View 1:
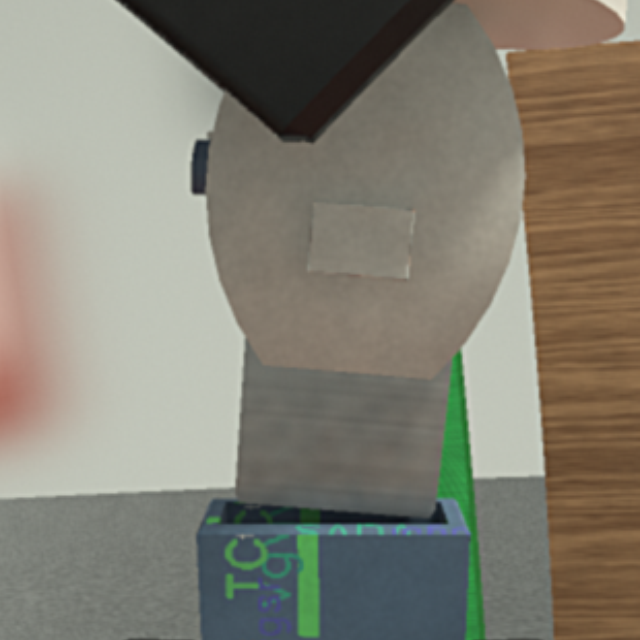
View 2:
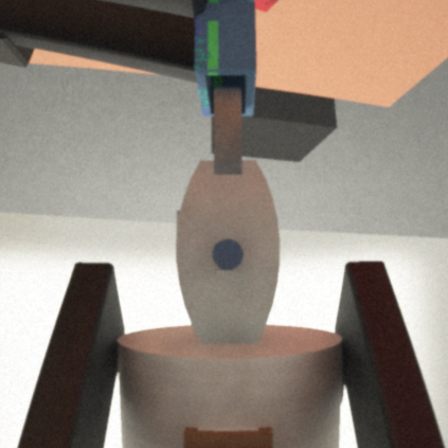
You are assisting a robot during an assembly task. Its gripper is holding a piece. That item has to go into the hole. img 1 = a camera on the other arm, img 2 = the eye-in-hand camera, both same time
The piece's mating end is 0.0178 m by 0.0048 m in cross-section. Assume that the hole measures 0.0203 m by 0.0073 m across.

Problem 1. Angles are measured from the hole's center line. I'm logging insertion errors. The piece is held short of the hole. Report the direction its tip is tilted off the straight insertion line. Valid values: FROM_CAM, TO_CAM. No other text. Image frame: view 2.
TO_CAM
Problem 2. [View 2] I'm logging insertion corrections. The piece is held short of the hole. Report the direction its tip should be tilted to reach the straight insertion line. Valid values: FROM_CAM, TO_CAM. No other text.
FROM_CAM
